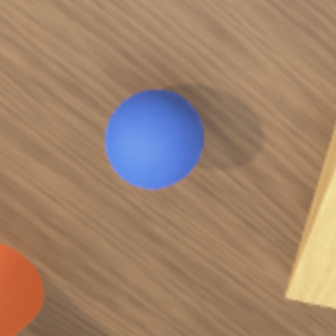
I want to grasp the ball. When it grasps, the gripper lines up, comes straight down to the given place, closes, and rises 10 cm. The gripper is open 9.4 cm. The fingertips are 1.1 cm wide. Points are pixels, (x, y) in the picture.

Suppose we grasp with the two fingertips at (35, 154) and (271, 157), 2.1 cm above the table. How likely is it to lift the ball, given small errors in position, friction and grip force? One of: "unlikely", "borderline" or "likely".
likely
